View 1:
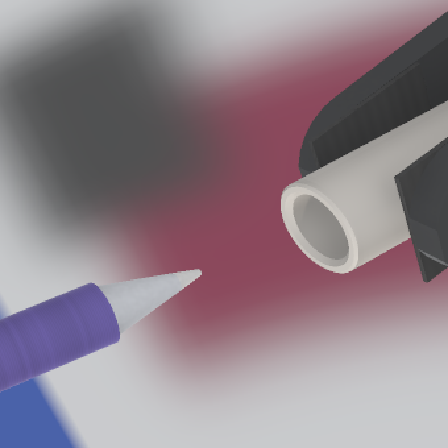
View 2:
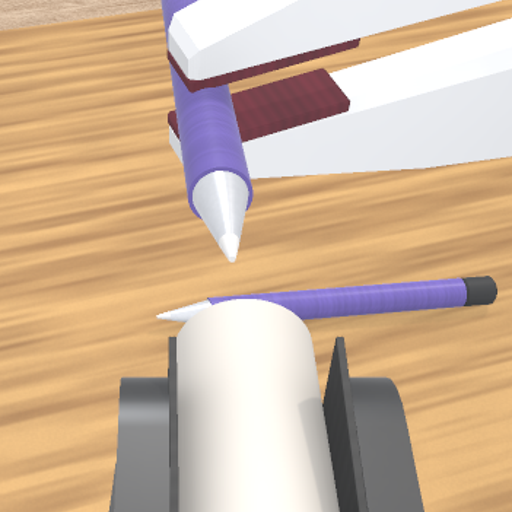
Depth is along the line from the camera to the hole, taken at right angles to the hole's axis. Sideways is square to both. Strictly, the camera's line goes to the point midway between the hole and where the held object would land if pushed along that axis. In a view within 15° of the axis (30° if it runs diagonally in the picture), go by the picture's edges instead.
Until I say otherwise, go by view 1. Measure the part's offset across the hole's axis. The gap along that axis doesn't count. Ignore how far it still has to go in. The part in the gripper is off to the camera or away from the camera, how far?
To the camera, 2 mm.
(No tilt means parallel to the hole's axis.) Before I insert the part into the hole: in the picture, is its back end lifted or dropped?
Lifted
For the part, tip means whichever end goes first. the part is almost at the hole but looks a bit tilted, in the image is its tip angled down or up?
its tip is angled down.
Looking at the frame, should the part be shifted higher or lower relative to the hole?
Lower
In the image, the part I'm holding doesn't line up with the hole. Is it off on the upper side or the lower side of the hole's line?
upper
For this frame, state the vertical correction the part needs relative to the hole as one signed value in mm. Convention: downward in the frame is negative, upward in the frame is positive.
-2 mm
